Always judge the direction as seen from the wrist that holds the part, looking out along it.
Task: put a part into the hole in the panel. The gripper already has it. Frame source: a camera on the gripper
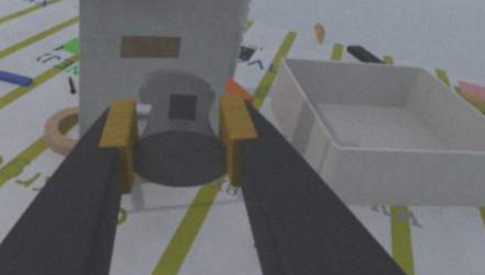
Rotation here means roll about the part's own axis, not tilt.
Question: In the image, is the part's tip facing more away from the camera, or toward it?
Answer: away
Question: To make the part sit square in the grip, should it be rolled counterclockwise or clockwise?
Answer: counterclockwise
